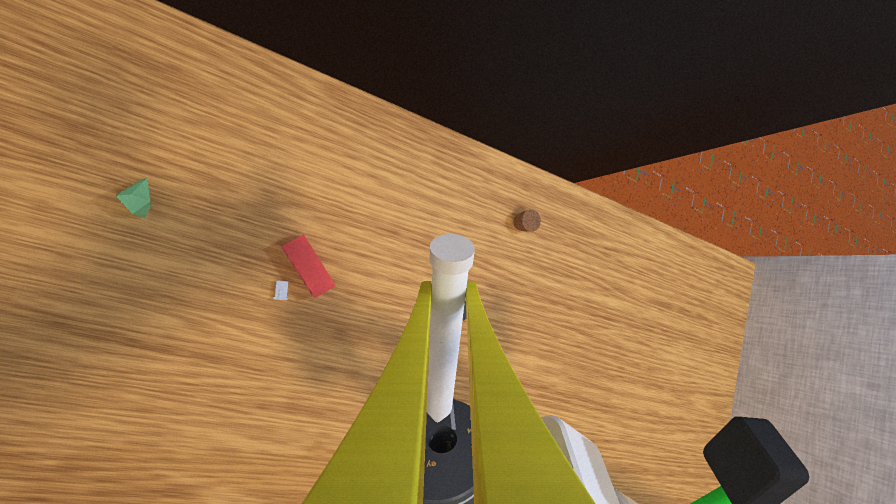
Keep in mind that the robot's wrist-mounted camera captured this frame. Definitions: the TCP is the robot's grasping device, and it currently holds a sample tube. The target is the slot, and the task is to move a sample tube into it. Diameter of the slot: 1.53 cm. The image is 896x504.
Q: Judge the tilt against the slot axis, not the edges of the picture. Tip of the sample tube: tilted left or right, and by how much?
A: Left by 6°
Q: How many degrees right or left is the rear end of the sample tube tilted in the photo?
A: 6° right.
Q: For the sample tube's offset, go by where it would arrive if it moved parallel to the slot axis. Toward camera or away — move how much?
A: 4.4 mm toward the camera.
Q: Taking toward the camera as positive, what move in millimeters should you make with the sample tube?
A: 4.4 mm
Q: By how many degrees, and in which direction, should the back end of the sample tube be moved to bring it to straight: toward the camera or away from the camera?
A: 4°, away from the camera
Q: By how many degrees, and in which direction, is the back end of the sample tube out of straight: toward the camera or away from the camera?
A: 4°, toward the camera
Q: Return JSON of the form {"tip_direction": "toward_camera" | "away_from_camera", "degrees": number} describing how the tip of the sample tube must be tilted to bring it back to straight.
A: {"tip_direction": "toward_camera", "degrees": 4}
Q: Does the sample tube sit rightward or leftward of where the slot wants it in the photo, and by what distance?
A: Leftward, 1.4 mm
